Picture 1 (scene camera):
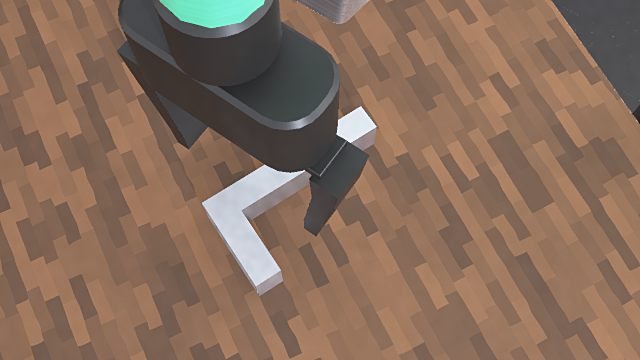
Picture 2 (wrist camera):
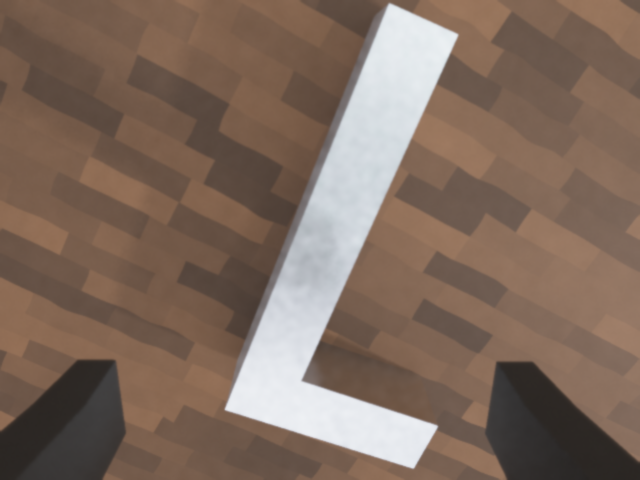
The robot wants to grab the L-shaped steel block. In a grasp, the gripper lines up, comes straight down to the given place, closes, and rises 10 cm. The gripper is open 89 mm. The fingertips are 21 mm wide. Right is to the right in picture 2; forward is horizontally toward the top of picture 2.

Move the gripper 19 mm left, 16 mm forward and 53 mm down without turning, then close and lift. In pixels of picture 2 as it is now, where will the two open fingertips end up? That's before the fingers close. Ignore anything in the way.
(116, 257) and (385, 260)

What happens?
It's held firmly, and lifts cleanly.

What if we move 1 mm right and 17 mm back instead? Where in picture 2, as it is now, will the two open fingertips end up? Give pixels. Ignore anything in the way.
(133, 456) and (485, 456)

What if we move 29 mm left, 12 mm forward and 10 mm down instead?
(12, 334) and (368, 336)
